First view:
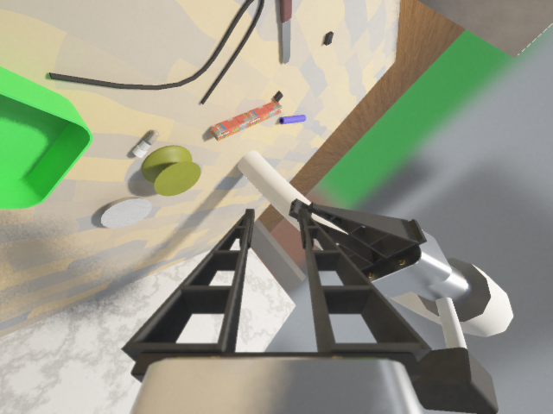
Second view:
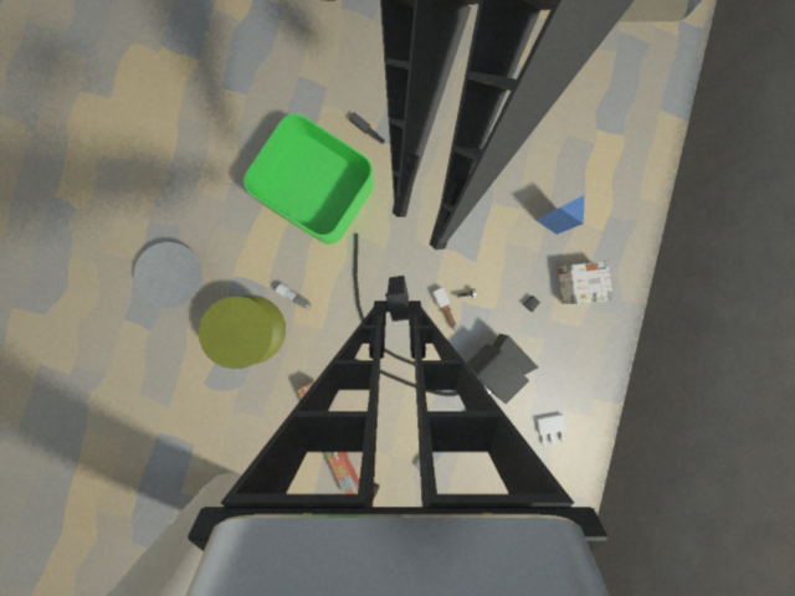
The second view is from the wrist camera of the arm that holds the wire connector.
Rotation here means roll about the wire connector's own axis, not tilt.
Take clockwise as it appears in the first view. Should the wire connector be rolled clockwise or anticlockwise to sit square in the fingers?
Anticlockwise
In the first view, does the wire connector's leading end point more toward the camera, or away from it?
Toward
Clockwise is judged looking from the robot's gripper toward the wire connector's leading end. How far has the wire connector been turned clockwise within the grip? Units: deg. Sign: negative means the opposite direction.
-10.9
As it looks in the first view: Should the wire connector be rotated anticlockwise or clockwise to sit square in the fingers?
Anticlockwise
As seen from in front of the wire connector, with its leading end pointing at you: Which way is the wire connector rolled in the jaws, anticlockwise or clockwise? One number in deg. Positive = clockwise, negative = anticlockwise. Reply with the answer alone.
10.9
